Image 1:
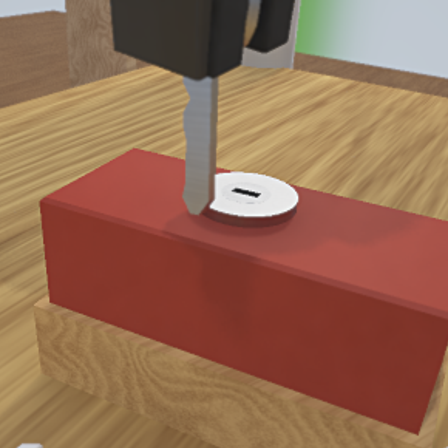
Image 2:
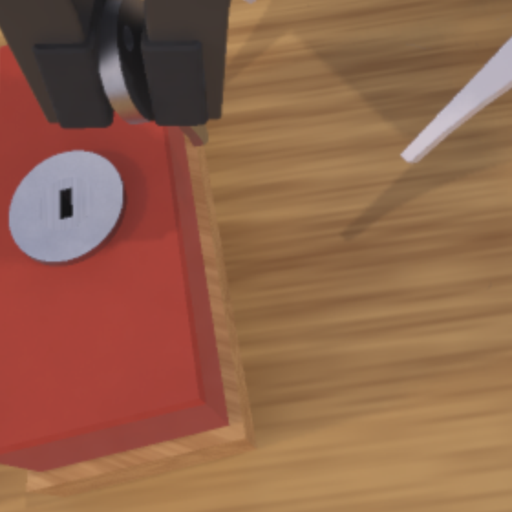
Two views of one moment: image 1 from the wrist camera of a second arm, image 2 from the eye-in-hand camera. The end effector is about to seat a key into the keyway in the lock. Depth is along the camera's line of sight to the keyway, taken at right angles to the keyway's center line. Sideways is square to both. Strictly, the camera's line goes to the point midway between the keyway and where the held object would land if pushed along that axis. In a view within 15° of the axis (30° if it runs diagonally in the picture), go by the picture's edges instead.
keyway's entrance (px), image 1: [246, 192]
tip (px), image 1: [197, 212]
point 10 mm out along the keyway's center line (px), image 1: [249, 154]
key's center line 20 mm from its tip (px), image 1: [199, 107]
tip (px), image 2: [202, 138]
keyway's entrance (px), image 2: [66, 203]
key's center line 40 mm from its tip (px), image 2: [128, 52]
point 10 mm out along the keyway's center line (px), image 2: [49, 184]
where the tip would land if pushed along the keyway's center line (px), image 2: [210, 157]
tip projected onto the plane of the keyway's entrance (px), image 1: [195, 254]

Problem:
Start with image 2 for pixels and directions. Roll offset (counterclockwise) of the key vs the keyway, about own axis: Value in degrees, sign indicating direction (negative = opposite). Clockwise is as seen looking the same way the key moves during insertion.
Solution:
-9.5

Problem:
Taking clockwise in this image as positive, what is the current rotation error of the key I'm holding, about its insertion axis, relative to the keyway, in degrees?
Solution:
+9.5°

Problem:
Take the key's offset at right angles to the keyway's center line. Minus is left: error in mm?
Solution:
32 mm

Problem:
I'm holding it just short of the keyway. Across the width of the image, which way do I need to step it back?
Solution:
To the left.

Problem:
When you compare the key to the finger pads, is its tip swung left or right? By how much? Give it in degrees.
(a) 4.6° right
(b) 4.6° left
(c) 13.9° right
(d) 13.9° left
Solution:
c

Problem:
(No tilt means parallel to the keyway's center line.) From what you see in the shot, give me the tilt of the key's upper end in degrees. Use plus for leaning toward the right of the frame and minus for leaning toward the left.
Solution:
-10.1°

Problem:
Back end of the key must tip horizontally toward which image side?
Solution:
Right

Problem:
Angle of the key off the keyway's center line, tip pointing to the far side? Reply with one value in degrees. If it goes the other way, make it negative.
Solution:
2.3

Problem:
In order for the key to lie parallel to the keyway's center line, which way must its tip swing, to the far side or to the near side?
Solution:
near side

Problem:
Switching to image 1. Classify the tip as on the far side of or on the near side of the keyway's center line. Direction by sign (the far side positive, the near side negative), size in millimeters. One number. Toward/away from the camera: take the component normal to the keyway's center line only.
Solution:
-32

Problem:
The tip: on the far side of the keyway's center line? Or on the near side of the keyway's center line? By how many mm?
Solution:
near side, 32 mm
